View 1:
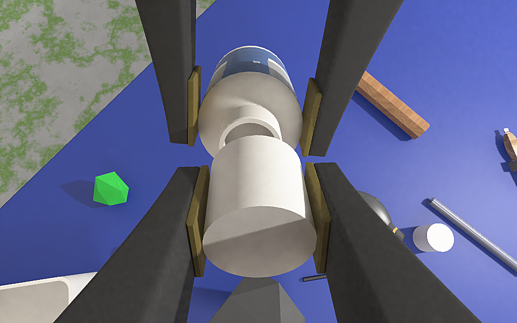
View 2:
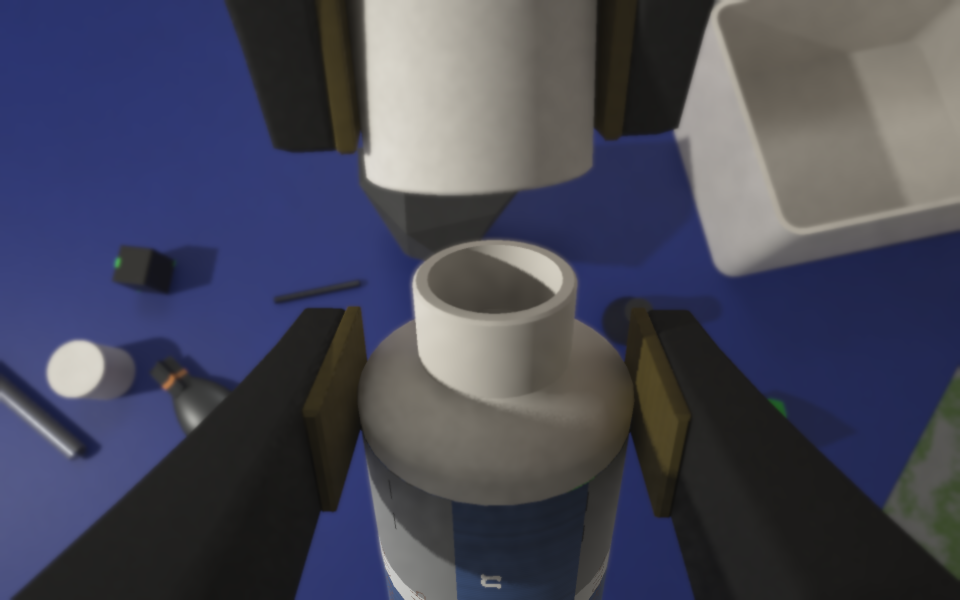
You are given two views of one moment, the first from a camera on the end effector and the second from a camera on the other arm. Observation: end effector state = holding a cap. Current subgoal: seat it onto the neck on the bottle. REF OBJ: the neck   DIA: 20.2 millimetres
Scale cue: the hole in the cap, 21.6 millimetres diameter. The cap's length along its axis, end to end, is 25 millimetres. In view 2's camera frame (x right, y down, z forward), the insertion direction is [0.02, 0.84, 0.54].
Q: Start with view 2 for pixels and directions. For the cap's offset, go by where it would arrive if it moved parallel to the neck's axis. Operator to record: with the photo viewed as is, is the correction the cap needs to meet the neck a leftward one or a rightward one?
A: Rightward
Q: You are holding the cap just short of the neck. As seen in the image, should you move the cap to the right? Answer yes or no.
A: Yes
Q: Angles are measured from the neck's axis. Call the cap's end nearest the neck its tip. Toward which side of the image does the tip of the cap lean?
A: Right
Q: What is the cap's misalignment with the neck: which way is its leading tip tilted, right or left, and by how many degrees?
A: Right, 2 degrees
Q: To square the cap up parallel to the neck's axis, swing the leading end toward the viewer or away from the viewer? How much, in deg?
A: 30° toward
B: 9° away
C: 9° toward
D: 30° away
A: B
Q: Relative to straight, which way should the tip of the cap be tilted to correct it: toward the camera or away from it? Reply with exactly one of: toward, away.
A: away
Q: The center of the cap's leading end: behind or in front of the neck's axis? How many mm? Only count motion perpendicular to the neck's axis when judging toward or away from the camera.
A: 1 mm behind
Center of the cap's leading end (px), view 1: (256, 171)
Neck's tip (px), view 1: (250, 147)
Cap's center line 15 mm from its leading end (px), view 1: (258, 212)
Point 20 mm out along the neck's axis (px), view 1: (250, 182)
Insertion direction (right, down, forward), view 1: [-0.01, -0.49, 0.87]
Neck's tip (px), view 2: (494, 276)
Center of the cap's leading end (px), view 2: (479, 168)
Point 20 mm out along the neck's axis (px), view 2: (494, 111)
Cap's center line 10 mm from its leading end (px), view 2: (474, 72)
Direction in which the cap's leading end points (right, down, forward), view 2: [0.05, 0.92, 0.40]
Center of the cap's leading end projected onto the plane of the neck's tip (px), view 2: (480, 274)
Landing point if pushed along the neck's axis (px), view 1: (255, 149)
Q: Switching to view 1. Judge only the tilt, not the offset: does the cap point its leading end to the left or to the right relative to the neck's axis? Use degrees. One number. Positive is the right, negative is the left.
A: -1
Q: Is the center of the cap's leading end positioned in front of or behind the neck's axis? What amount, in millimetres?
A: 1 mm behind
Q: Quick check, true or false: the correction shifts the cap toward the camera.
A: True
